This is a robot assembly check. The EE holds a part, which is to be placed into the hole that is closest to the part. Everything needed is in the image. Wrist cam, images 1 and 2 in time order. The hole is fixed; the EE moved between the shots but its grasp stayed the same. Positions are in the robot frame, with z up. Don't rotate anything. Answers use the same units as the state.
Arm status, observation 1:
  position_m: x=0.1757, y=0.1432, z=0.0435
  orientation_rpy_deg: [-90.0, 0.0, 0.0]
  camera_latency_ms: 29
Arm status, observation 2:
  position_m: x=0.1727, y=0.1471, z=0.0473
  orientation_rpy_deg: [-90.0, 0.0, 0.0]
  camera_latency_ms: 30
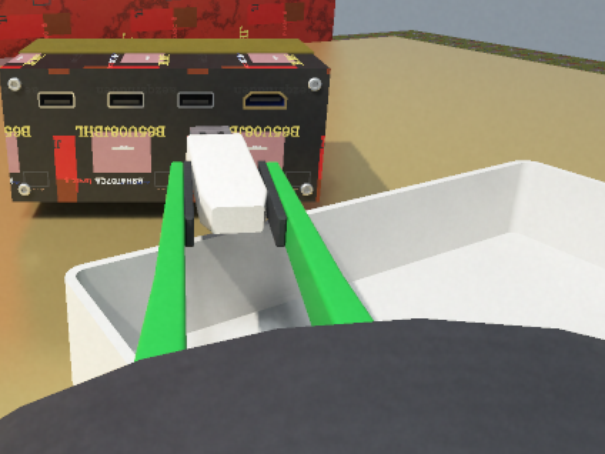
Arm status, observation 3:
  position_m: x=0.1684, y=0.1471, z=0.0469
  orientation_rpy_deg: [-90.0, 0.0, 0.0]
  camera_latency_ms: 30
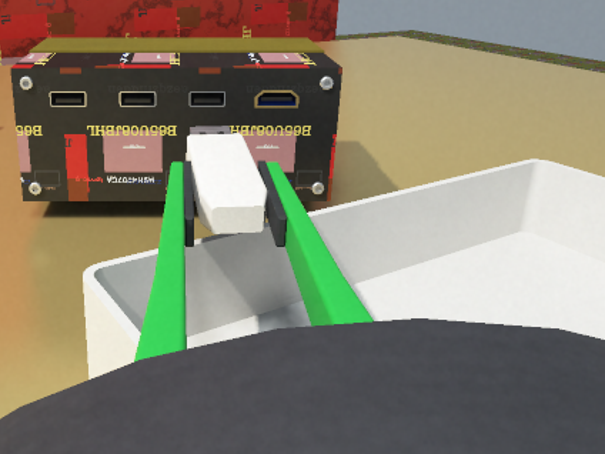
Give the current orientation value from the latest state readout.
[-90.0, 0.0, 0.0]

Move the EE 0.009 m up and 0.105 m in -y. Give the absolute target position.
x=0.1684, y=0.0421, z=0.0559
